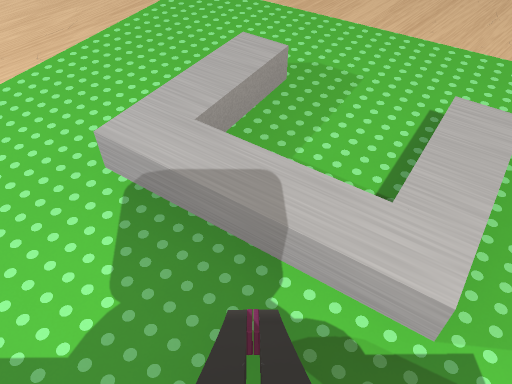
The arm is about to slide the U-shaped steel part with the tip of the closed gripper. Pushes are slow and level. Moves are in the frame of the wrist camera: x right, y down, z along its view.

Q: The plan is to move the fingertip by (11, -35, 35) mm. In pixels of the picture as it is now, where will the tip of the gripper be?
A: (284, 194)

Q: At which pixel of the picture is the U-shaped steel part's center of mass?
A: (298, 157)

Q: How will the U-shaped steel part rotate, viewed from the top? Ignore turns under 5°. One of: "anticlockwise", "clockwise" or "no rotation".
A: no rotation

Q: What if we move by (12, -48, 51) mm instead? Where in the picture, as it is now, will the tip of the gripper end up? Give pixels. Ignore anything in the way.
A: (282, 163)
